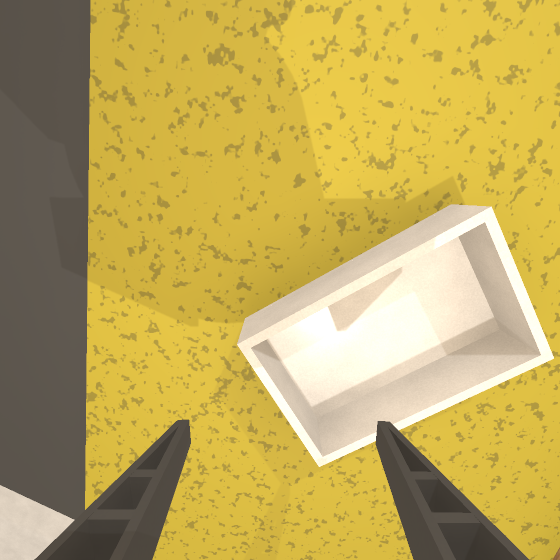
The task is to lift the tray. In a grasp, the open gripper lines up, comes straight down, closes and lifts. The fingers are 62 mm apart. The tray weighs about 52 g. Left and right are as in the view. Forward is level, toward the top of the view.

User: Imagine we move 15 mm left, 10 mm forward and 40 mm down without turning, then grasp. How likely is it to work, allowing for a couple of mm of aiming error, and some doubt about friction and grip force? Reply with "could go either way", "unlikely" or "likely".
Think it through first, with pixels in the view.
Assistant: Open fingertips: (180, 349) and (320, 350)
Their height above the table: 17 mm
Way in: clear.
The fingers overlap it by 12 mm from their tips.
Width at the pads: 10 mm
Once gripped, the pads press on it head-on.
Weight: about 52 g
Center of mass: (382, 332), 57 mm horizontally from the middle of where it's gripped
The pads can hold that.
Answer: likely
